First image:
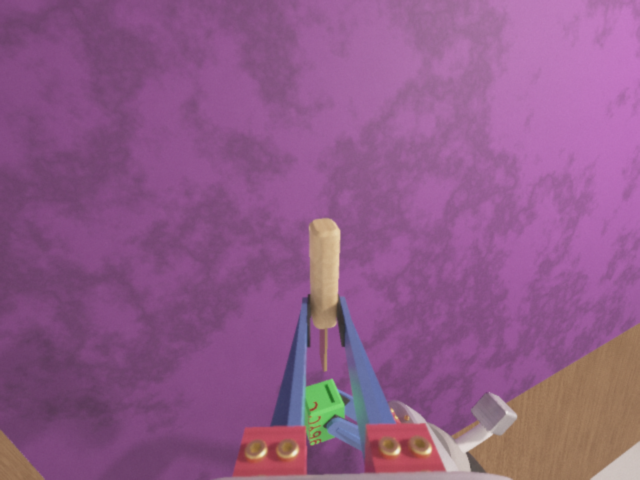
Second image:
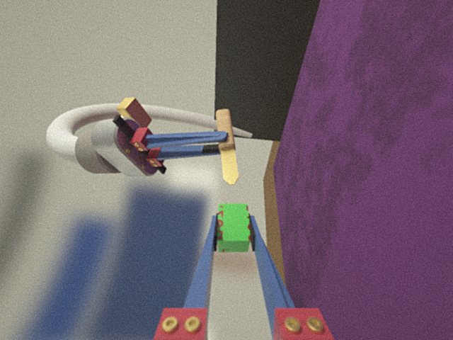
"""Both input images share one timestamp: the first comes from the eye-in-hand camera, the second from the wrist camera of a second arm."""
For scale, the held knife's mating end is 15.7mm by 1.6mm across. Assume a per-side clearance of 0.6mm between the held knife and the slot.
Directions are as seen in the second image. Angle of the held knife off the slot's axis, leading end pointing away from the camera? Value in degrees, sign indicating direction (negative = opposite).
0
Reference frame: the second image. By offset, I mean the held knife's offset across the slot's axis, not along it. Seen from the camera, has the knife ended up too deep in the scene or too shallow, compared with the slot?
Too deep
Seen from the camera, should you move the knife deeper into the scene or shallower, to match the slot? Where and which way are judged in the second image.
Shallower
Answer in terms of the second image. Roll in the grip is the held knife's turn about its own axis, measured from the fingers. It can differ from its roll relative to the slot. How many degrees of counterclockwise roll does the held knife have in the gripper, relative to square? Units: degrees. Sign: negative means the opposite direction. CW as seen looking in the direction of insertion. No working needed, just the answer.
12
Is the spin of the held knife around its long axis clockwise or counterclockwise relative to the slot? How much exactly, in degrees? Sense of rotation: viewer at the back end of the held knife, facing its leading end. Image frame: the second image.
clockwise, 6°
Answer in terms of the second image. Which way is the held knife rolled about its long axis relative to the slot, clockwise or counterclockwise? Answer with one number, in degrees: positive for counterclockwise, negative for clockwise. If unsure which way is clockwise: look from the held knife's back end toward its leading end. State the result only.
-6
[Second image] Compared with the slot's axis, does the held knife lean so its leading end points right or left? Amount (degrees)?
right, 5°
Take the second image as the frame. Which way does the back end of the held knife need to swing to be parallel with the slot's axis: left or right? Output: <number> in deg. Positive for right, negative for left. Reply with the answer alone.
5
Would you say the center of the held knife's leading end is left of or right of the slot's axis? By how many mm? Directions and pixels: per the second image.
left, 0.4 mm
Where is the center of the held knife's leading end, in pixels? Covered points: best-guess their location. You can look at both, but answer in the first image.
(322, 369)
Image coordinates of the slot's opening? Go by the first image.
(329, 393)
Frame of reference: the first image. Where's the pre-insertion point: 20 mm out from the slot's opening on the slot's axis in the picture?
(329, 374)
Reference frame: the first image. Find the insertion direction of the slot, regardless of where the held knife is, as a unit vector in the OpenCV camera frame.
[0.02, 0.91, 0.42]
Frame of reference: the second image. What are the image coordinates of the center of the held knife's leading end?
(231, 184)
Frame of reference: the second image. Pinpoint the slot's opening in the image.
(232, 206)
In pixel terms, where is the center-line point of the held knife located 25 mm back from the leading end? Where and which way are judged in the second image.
(229, 165)
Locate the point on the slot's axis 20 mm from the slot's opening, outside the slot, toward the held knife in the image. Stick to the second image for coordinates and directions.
(232, 187)
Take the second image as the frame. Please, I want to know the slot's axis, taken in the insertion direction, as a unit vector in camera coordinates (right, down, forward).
[0.00, 0.78, -0.62]
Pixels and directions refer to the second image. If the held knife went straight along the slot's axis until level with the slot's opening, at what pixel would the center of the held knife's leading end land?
(232, 209)
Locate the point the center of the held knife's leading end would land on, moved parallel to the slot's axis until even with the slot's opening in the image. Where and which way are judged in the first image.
(323, 395)
